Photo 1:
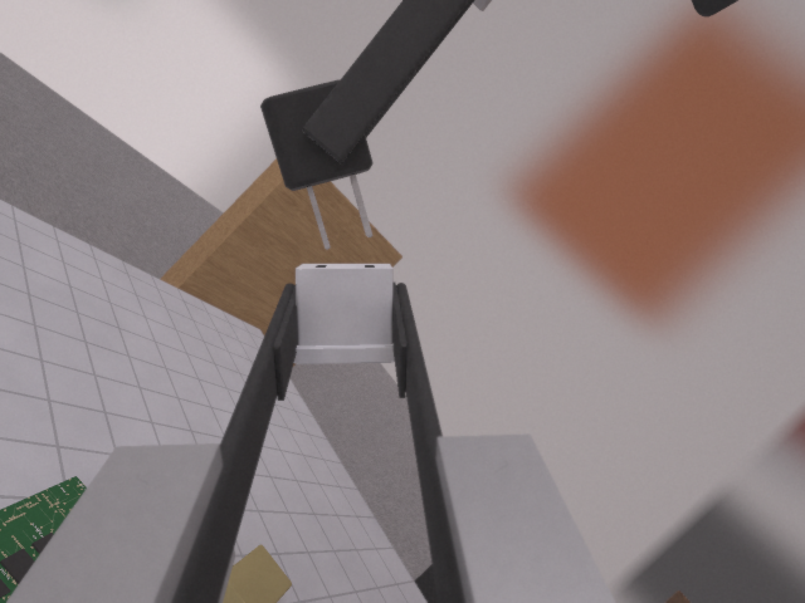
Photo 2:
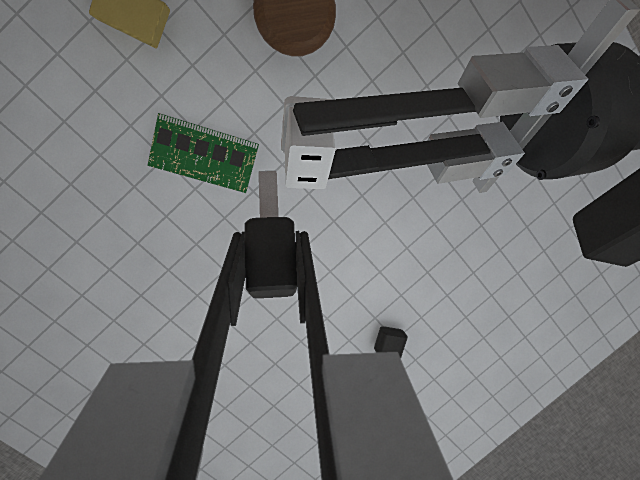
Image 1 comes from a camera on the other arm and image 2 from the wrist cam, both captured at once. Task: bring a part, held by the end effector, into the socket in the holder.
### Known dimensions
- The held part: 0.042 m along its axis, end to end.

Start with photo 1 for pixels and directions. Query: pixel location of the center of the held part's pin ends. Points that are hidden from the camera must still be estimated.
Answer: (348, 242)
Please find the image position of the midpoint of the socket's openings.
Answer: (345, 266)
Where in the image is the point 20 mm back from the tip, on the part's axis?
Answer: (329, 174)
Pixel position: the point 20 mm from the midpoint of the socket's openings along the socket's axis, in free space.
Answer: (344, 189)
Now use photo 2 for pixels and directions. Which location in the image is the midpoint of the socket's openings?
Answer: (309, 169)
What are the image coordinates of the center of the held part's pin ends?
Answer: (268, 178)
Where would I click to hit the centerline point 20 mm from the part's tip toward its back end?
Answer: (270, 231)
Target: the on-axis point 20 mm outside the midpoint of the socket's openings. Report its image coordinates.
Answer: (311, 212)
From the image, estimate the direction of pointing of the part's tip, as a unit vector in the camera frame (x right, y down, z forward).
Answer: [-0.07, -0.97, 0.24]
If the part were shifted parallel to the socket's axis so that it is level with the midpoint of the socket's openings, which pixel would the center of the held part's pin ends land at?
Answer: (268, 166)
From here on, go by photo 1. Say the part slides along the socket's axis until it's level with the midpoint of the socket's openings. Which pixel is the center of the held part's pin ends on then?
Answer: (349, 261)
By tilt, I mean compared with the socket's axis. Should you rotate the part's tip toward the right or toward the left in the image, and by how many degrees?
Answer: Toward the left, 16°
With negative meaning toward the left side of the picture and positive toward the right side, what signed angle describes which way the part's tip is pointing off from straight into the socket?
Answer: +16°
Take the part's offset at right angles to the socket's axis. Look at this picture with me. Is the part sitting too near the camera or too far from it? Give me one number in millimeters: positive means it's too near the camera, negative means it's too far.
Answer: -15.4 mm
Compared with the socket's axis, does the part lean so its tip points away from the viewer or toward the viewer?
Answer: Away
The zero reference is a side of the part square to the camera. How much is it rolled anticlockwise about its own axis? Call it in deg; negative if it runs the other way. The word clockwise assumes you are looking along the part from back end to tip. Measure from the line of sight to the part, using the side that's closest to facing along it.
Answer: 2
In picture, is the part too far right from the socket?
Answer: Yes
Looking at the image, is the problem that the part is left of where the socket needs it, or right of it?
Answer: It's right of it.
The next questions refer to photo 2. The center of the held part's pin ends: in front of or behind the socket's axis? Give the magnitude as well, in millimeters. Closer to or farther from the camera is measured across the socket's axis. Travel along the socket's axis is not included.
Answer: 2.0 mm in front
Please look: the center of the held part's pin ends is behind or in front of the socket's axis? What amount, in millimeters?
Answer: 2.0 mm in front
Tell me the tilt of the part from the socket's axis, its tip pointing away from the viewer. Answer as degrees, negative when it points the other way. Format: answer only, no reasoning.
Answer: -16
